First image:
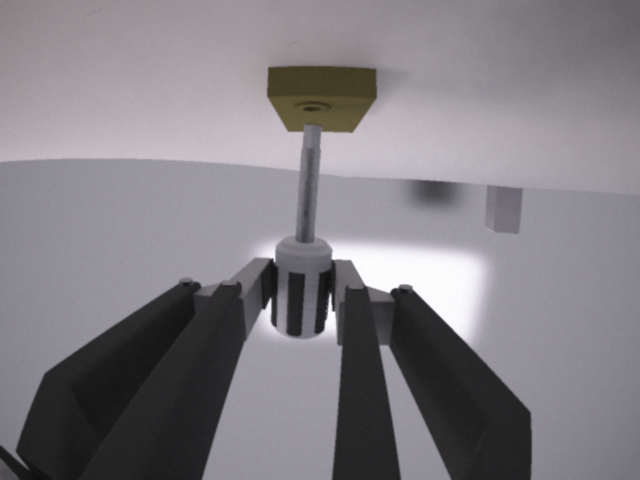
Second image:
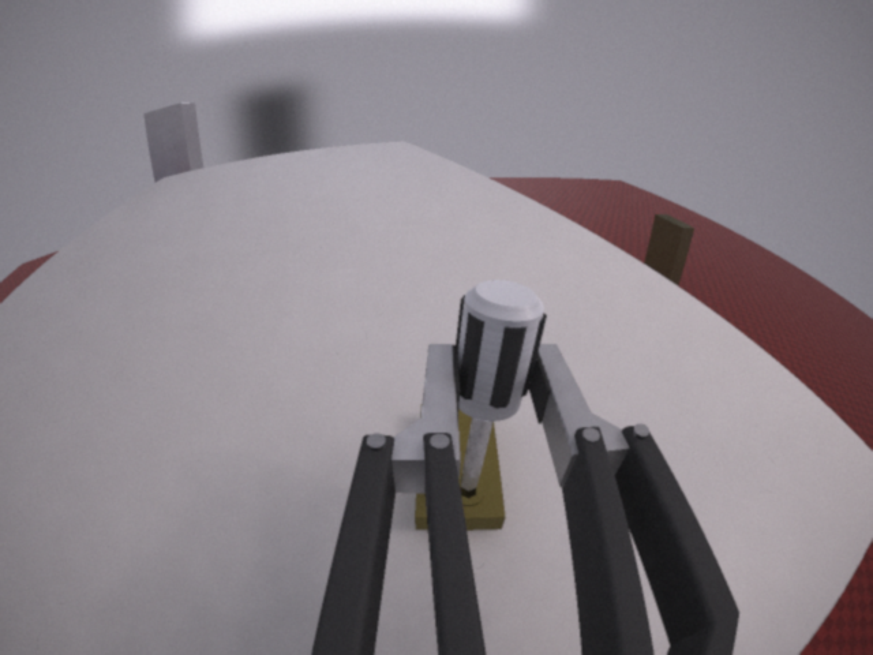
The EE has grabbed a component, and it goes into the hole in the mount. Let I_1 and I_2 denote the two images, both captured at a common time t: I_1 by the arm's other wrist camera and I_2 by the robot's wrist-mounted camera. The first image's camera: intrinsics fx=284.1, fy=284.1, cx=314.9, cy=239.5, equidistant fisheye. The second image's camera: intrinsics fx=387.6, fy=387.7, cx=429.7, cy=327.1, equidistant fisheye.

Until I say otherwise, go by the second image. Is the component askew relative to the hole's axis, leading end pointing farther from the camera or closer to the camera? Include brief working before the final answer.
Leading end at [468, 484]
50 mm back along its center line: [486, 399]
If it were straight, that would be at [478, 405]
The difference has a component of 6.8 px farther from the camera
At about 1.97 px/mm, that's 6.8 / 1.97 = 3.5 mm
Its rear end leans asin(3.5 / 50) = 4° that way, so its leading end points closer to the camera
Answer: Closer
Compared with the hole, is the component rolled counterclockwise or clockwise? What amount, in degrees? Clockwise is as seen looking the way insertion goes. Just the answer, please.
Counterclockwise, 1°
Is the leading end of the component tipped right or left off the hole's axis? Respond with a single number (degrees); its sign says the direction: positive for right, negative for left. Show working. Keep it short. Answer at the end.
Leading end at [468, 484]
50 mm back along its center line: [486, 399]
If it were straight, that would be at [478, 405]
The difference has a component of 7.5 px right
At about 2.83 px/mm, that's 7.5 / 2.83 = 2.7 mm
Its rear end leans asin(2.7 / 50) = 3° that way, so its leading end points left
Answer: -3
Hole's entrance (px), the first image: [312, 109]
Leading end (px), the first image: [313, 124]
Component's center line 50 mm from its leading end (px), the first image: [304, 245]
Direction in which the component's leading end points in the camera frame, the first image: [0.07, -0.96, -0.25]
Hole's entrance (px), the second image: [468, 490]
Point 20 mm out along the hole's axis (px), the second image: [471, 465]
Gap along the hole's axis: 6.7 mm
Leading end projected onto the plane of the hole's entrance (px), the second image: [467, 492]
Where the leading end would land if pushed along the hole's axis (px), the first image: [313, 109]
